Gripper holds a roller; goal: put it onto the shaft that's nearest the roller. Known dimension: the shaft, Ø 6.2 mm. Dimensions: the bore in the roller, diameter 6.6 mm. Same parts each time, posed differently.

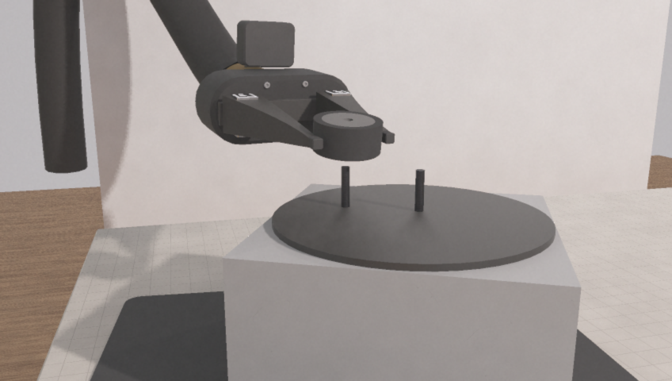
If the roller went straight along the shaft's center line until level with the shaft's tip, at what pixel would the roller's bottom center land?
(346, 167)
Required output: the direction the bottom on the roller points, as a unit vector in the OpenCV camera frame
[-0.06, 0.93, 0.37]
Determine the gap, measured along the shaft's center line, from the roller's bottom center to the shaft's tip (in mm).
11.7

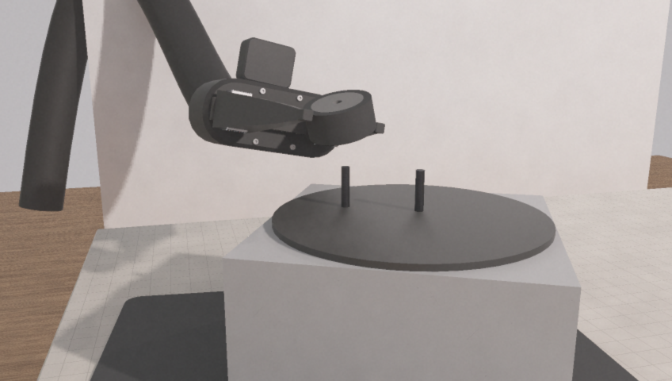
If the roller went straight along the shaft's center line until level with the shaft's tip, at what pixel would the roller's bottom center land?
(343, 165)
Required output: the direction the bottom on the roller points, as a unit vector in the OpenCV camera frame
[0.19, 0.87, 0.45]
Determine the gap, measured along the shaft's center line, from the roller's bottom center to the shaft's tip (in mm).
23.8

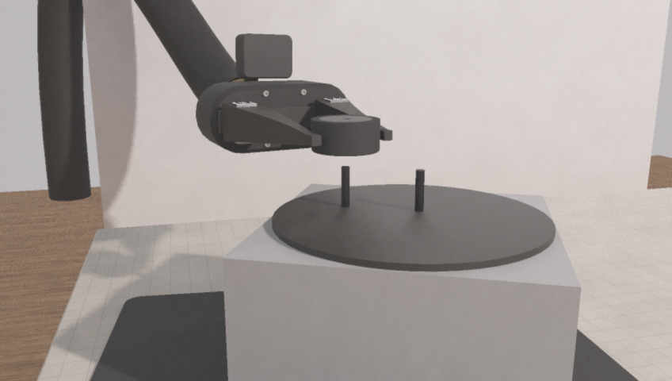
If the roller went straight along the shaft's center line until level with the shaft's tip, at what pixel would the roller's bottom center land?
(345, 166)
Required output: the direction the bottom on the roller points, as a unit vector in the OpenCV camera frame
[0.00, 0.97, 0.24]
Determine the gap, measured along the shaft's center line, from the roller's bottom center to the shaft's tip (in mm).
11.3

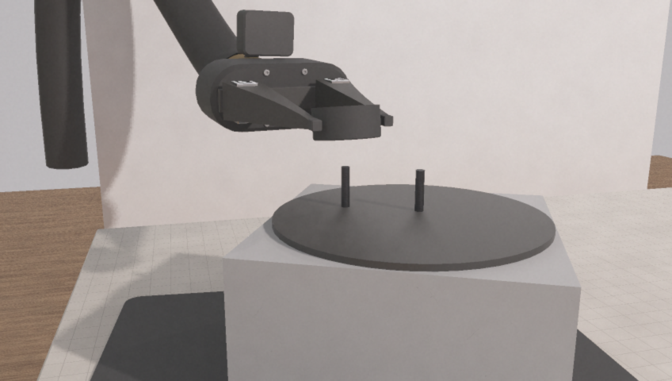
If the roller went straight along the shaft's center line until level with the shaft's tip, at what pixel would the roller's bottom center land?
(346, 166)
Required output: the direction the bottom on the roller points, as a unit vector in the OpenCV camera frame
[0.05, 0.99, 0.13]
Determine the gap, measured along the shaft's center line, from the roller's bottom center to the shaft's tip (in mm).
19.6

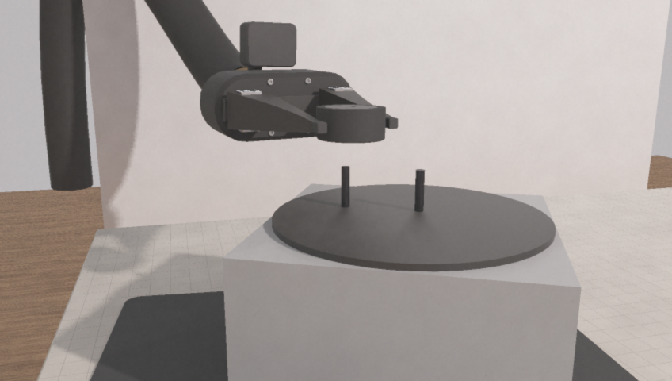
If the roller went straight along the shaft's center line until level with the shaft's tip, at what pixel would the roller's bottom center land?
(350, 166)
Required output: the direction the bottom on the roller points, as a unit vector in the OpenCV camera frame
[-0.01, 0.98, 0.21]
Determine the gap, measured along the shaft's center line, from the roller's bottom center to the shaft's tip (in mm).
19.2

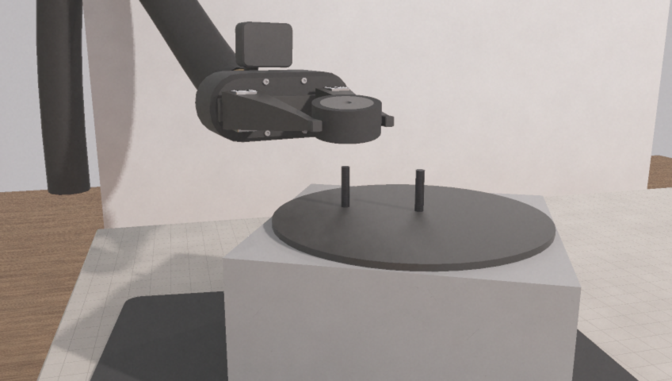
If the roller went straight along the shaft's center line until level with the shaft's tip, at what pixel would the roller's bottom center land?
(346, 166)
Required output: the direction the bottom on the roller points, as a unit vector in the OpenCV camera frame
[0.00, 0.93, 0.38]
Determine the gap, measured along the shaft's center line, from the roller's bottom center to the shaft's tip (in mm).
23.0

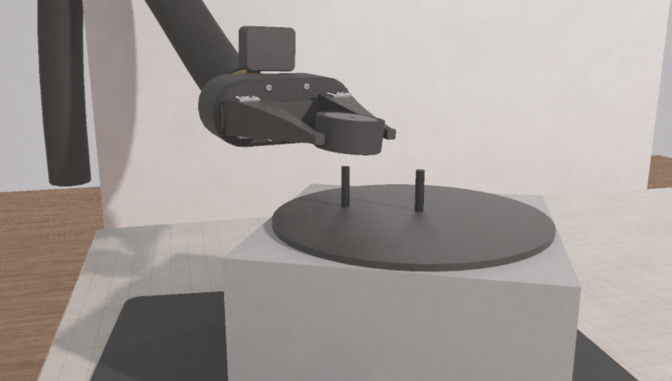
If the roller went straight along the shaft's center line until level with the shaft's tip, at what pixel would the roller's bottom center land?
(347, 166)
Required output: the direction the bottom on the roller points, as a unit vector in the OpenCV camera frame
[-0.11, 0.97, 0.23]
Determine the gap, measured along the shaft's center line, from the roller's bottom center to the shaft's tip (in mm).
12.6

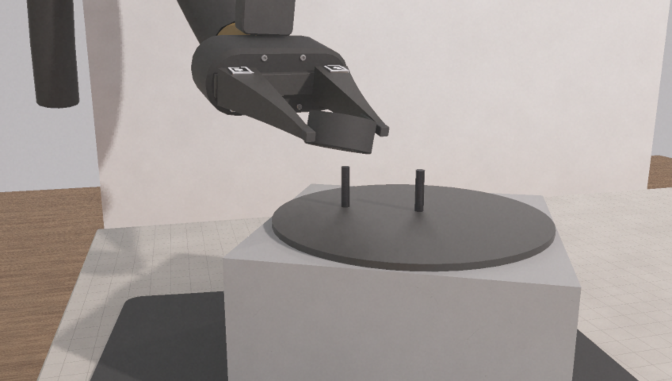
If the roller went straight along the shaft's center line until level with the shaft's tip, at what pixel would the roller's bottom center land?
(337, 166)
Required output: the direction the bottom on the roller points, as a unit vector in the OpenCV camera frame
[-0.17, 0.99, 0.03]
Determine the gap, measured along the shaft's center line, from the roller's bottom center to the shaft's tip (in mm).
12.7
